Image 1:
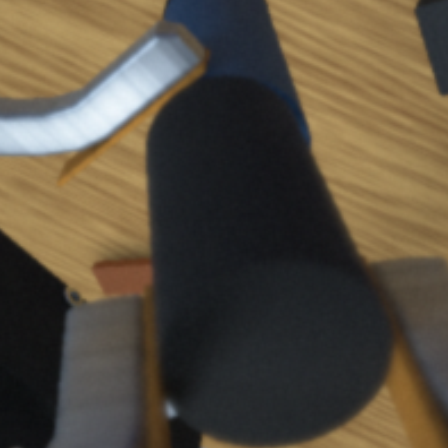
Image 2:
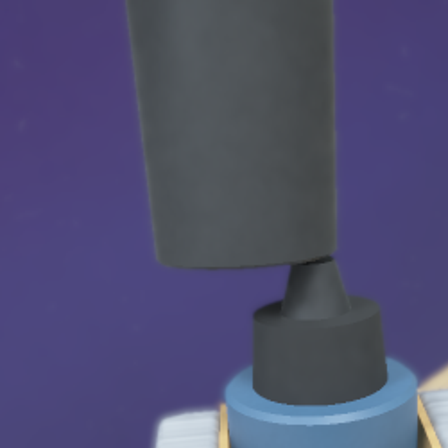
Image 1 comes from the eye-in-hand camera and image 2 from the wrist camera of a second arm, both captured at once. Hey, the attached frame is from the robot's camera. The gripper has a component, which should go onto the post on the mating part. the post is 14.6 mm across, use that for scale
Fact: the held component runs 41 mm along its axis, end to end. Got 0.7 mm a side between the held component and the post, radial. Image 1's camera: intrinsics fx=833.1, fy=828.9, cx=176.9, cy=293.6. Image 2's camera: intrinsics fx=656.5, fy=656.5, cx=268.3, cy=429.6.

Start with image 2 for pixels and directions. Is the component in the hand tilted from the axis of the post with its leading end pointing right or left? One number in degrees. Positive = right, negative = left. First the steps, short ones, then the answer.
Leading end at (247, 255)
20 mm back along its center line: (232, 31)
If it were straight, that would be at (225, 30)
The difference has a component of 6.3 px right
At about 11.0 px/mm, that's 6.3 / 11.0 = 0.6 mm
Its back end leans asin(0.6 / 20) = 2° that way, so its leading end points left
Answer: -2

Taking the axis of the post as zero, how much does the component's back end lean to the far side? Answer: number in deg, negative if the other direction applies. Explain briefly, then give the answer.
If it were straight, the component would be seen about 80° from end-on
It's seen about 82° from end-on
Its back end leans 82 - 80 = 2° to the far side, so its leading end points to the near side
Answer: 2

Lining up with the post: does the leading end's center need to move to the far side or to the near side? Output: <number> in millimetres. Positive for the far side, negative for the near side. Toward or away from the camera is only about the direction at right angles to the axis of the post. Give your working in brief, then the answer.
Image 2: leading end at (247, 255), post at (312, 260)
Image 1: leading end at (223, 150), post at (242, 196)
Let g be the gap along the axis, d the offset away from image 2's camera, and s the offset to the right in image 2
s ≈ -6.6 mm
In image 2 it looks 1.0 mm out along the axis: 0.98 g + 0.19 d + 0.01 s = 1.0
In image 1 it looks -1.4 mm across the axis (right is positive): 0.86 d + 0.51 s = -1.4
Solving: g = 0.6 mm, d = 2.3 mm
Answer: -2.3

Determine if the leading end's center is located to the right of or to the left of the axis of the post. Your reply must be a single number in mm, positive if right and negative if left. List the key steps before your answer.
Leading end at (247, 255), post at (312, 260)
Gap along the axis ≈ 0.6 mm
Pushed straight on, it lands at (247, 261)
Its miss has a component of 65.1 px left
Scale that way ≈ 9.83 px/mm
Offset = 65.1 / 9.83 = 6.6 mm
Answer: -6.6
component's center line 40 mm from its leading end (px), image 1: (274, 355)
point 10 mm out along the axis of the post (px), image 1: (248, 236)
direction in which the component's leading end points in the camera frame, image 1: [-0.06, -0.55, 0.83]
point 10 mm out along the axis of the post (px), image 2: (306, 152)
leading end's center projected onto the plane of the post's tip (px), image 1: (222, 148)

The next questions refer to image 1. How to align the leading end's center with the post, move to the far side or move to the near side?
far side

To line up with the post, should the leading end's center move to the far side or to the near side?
far side
